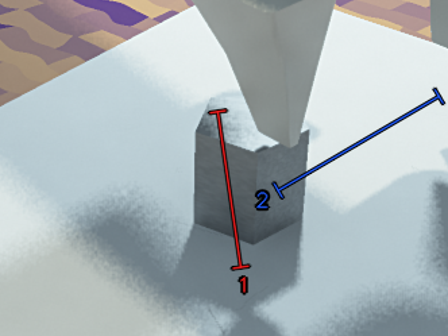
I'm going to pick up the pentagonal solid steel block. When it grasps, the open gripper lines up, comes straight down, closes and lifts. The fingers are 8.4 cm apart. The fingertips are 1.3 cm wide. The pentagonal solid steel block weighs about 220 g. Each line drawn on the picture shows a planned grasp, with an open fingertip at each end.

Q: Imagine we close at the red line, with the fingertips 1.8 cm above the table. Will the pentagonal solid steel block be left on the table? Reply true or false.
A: false
